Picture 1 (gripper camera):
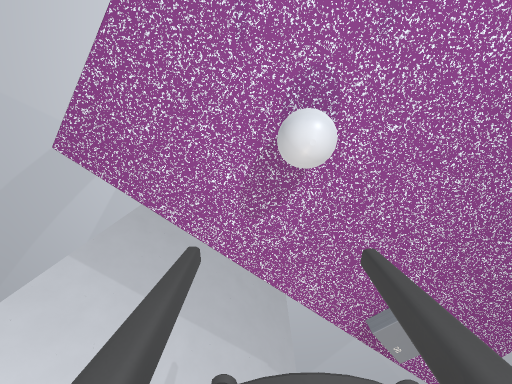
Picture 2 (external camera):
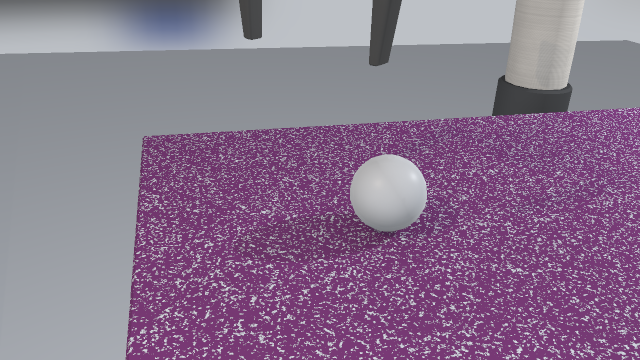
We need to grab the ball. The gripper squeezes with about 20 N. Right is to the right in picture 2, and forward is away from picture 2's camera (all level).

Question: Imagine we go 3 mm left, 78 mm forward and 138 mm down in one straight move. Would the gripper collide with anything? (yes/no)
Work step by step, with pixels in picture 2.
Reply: Path of the gripper's tip: (310, 50) to (304, 198)
Height above the table: 129 mm to -9 mm
After 96 mm, a finger hits the ball at (366, 166).
Answer: yes
